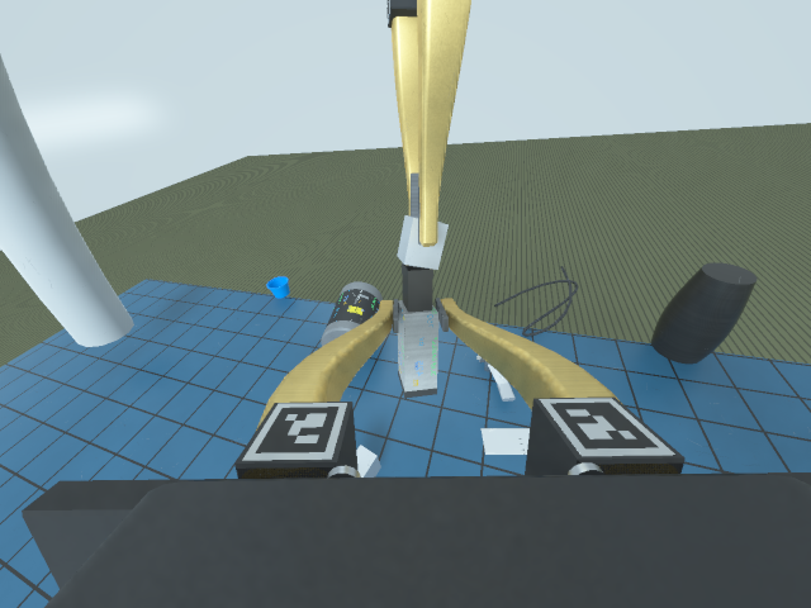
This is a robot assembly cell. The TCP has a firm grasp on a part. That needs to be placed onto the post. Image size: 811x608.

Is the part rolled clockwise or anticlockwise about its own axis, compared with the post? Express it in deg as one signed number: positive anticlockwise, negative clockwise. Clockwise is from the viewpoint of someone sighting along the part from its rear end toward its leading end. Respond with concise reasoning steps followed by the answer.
Across its leading end, its midline runs from (400, 260) to (432, 265)
Matched to the post, that would run from (400, 260) to (432, 265)
So it's rolled about 0°
Final answer: 0

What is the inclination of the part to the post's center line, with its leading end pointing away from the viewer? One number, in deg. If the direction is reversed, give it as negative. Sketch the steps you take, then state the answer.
If it were straight, the part would be seen about 78° from end-on
It's seen about 80° from end-on
Its rear end leans 80 - 78 = 2° away from the viewer, so its leading end points toward the viewer
Final answer: -2

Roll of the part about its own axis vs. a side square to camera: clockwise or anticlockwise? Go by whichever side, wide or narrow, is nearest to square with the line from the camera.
anticlockwise

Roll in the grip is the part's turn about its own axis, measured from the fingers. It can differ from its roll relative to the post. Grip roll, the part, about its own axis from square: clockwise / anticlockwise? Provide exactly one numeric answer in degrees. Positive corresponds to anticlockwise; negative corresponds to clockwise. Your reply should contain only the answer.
3

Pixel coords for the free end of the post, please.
(416, 266)

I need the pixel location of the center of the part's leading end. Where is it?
(416, 263)

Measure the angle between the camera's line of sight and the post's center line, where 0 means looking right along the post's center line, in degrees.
77 deg

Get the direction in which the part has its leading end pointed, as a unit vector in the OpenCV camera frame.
[-0.19, 0.94, 0.29]

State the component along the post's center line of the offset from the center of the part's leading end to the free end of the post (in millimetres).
1.9 mm

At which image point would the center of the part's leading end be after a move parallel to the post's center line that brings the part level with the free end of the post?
(416, 266)

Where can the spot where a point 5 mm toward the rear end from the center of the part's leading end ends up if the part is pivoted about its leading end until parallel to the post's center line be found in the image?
(416, 253)

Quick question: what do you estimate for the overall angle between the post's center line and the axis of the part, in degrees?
12 deg
